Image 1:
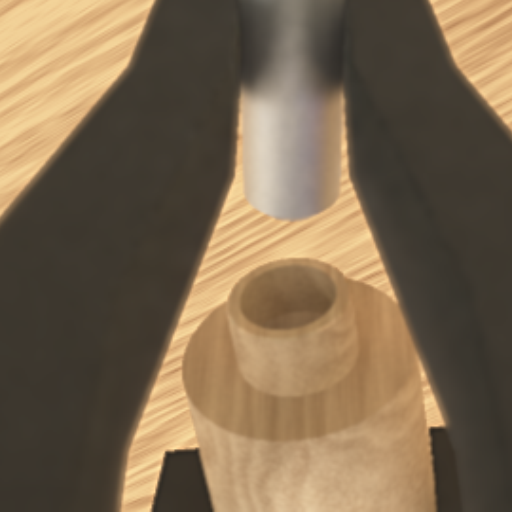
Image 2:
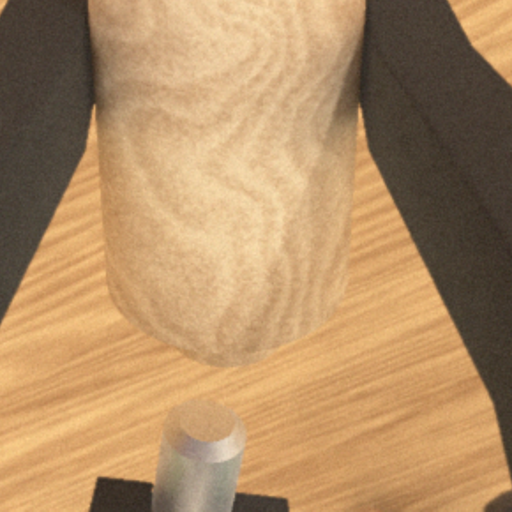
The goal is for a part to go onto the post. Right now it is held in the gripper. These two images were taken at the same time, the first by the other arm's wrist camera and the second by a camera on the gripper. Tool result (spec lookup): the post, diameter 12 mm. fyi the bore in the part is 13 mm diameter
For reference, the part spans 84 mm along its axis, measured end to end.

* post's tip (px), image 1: (292,201)
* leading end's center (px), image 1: (288,296)
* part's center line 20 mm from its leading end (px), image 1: (308,406)
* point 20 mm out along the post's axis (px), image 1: (292,324)
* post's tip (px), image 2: (207,420)
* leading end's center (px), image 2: (226,326)
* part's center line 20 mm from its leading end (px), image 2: (226,207)
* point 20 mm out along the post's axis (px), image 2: (226,313)
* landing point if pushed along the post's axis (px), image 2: (210,413)
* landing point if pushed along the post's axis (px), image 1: (287,194)
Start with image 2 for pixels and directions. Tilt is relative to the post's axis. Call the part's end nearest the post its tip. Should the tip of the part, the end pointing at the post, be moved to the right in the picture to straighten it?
No
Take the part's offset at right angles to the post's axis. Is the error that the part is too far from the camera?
Yes
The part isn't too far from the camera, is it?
Yes, it is.
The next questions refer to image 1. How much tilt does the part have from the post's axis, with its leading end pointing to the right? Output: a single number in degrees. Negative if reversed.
-8
